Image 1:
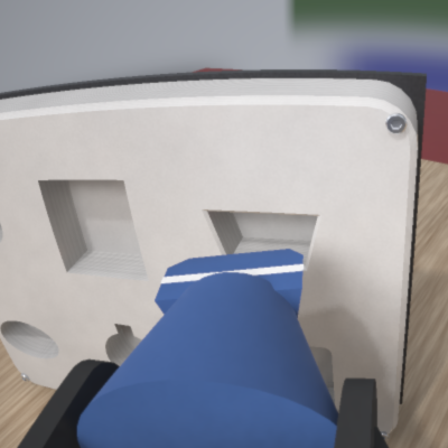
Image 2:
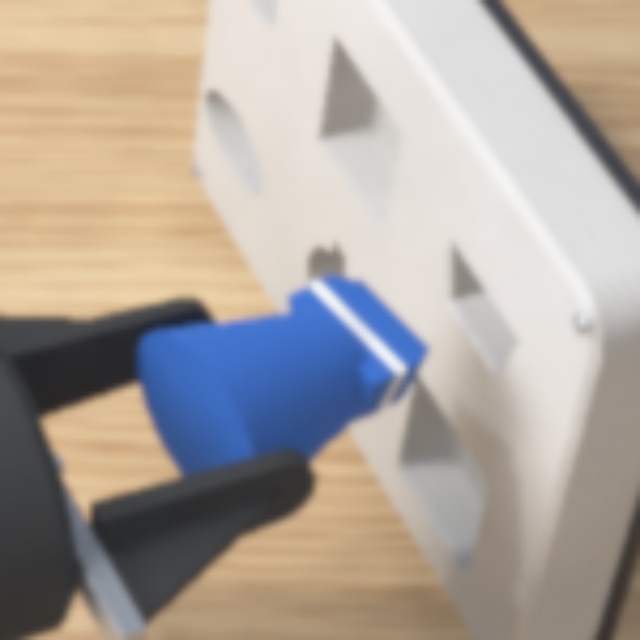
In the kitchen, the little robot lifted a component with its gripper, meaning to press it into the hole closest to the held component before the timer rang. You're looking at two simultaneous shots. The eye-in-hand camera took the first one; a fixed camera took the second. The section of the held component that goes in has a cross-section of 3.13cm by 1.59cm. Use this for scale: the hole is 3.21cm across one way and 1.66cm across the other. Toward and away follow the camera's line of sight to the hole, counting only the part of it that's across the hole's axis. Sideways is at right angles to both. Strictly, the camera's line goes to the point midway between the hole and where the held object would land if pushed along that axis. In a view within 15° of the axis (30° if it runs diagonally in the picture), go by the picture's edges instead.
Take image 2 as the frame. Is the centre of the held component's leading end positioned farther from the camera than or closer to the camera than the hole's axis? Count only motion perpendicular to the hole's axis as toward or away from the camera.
closer
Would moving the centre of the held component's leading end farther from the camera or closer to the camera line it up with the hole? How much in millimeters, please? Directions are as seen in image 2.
4.5 mm farther
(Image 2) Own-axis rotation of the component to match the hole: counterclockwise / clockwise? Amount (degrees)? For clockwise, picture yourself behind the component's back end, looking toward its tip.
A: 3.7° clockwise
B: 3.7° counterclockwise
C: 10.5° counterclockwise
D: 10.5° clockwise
A
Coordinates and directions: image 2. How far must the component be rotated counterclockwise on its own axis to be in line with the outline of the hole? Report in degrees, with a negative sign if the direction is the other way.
-3.7
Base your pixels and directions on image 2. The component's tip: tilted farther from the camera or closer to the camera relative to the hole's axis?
farther
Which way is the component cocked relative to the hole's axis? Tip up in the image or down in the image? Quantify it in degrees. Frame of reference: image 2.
8.5° up
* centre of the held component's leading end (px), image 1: (243, 275)
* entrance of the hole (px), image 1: (262, 240)
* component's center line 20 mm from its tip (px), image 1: (232, 331)
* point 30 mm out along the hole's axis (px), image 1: (228, 308)
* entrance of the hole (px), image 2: (477, 314)
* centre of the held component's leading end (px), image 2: (393, 333)
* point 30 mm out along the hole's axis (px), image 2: (356, 348)
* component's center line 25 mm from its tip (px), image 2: (301, 377)
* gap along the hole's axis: 22.3 mm
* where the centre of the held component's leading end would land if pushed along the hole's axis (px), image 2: (484, 307)
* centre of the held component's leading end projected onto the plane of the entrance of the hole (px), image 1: (267, 228)
